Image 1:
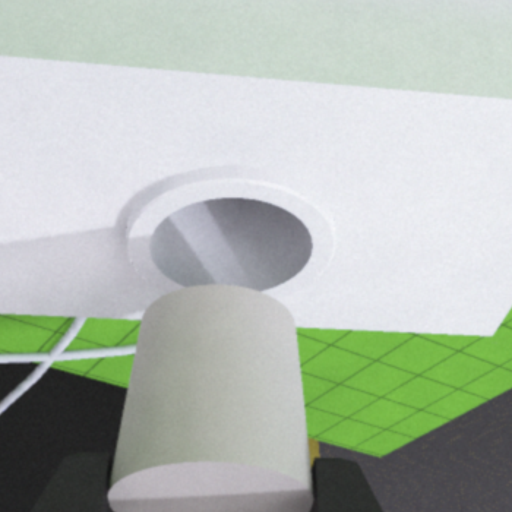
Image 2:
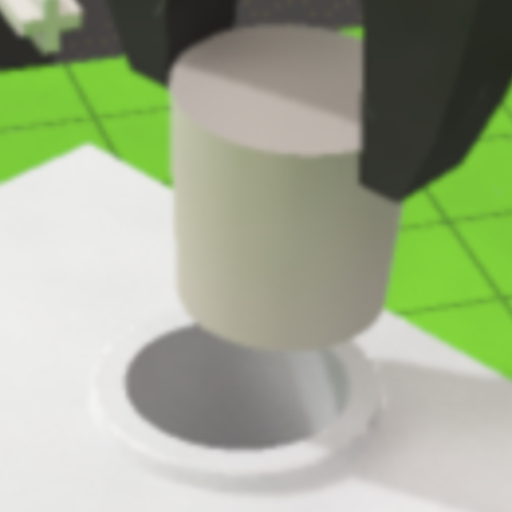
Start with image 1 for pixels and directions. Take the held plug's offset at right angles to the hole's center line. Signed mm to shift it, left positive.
-2.0 mm
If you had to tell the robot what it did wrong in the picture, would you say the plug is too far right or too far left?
I'd say it's too far left.
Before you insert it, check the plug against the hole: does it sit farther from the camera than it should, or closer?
Farther
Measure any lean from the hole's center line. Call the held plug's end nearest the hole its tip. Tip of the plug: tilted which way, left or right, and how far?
1.7° to the right
